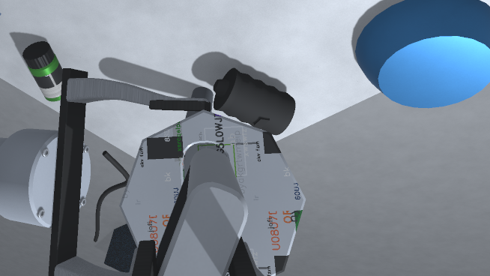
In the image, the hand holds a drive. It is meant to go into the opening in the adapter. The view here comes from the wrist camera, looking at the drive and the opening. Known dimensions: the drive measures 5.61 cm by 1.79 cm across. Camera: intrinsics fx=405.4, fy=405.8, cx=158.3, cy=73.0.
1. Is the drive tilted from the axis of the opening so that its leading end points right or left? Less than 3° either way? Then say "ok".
ok
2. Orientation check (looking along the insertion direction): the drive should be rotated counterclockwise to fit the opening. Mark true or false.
True
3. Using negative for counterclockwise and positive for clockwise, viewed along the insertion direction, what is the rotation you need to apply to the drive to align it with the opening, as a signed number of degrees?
-25°
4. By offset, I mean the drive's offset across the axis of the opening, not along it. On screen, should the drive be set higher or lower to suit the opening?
lower
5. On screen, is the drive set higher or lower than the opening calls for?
higher
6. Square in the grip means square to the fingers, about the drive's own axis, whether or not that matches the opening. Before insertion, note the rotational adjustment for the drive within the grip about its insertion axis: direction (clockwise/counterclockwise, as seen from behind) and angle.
Counterclockwise, 25°
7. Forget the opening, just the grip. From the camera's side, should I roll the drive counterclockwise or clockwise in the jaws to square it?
counterclockwise
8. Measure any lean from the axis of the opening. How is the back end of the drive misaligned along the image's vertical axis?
Tilted down
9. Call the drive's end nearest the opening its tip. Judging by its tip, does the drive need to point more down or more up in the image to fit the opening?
down
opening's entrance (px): (208, 206)
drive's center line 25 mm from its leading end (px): (193, 229)
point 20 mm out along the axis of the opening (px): (207, 213)
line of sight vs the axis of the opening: 9°
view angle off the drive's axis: 17°
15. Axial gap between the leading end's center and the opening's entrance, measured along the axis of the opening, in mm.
Hard to tell from nearly end-on: roughly 15 to 37 mm. A look from the side would settle it.
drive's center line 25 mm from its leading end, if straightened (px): (191, 221)
